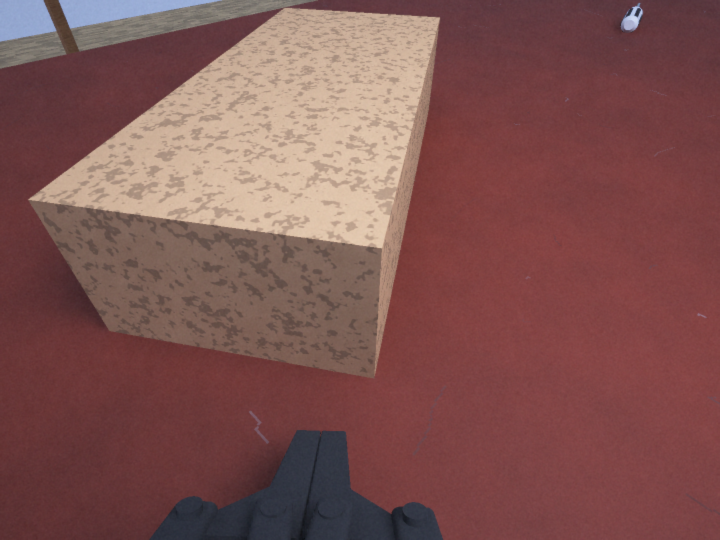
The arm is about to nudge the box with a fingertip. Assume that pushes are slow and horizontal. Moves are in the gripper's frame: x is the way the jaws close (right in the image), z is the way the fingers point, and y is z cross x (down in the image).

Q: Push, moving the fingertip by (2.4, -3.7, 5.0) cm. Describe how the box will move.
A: It slides, and turns counterclockwise by about 10° (seen from above).

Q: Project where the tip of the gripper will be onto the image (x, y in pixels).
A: (401, 282)

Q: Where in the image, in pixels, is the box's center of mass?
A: (315, 135)

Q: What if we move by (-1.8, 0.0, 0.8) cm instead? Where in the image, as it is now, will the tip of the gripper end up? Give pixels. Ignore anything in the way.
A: (259, 433)
